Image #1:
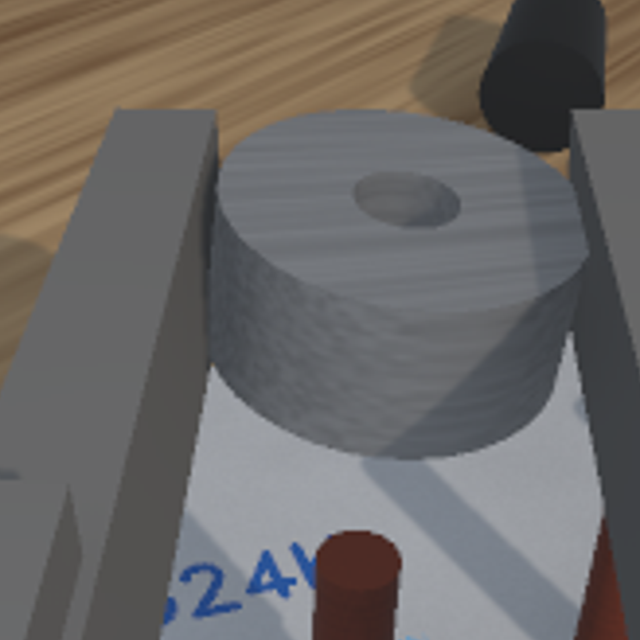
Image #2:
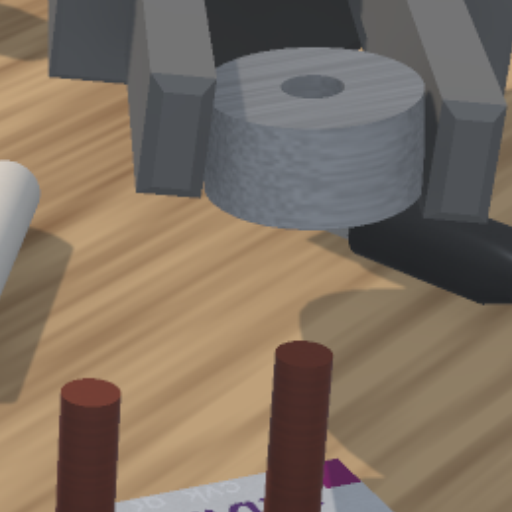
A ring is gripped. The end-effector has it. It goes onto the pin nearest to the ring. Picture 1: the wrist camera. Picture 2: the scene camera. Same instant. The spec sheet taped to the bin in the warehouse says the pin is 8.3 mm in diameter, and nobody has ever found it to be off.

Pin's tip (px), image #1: (358, 559)
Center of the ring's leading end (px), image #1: (382, 342)
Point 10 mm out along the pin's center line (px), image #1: (364, 487)
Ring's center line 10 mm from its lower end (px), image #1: (398, 247)
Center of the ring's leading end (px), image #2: (313, 185)
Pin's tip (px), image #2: (304, 353)
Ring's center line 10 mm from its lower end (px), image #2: (313, 118)
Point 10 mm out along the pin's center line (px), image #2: (309, 290)
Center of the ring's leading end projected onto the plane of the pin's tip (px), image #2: (300, 356)
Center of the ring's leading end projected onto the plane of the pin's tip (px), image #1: (365, 553)
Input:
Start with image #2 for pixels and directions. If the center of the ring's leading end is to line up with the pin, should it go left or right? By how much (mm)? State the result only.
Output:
Right, 0.6 mm
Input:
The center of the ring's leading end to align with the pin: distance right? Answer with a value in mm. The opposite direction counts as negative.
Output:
0.6
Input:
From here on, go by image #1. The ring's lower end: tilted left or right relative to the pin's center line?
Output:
Left
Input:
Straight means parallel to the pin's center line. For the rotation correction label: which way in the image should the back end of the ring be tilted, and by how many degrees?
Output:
Left, 4°
